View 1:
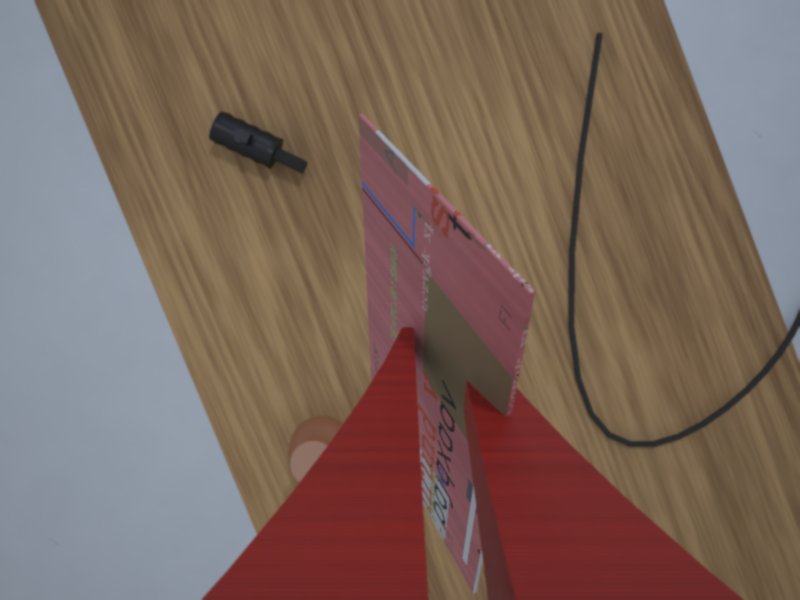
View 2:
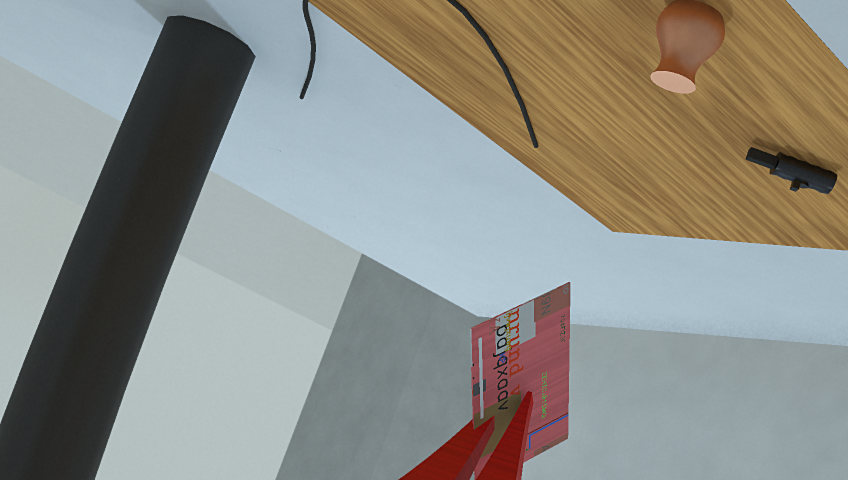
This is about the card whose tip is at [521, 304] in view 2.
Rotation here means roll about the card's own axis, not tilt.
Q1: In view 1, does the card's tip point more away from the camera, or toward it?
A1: away
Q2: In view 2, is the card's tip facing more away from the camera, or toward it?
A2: toward
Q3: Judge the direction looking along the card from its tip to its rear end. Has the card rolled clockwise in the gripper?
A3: yes
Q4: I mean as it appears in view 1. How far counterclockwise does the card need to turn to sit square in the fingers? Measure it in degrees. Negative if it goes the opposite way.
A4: -25
